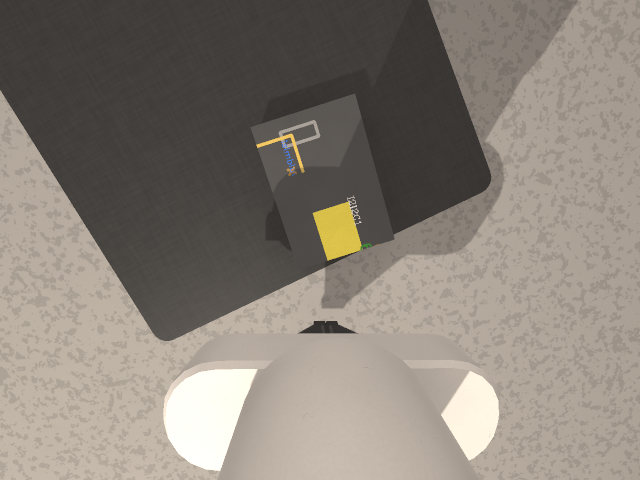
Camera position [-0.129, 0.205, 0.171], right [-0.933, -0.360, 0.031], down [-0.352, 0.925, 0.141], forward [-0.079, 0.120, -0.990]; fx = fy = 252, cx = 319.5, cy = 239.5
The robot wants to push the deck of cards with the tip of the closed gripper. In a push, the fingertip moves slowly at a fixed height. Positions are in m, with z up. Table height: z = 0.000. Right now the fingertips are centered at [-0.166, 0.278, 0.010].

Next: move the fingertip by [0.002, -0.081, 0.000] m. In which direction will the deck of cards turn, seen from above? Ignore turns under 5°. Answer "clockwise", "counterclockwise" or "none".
counterclockwise
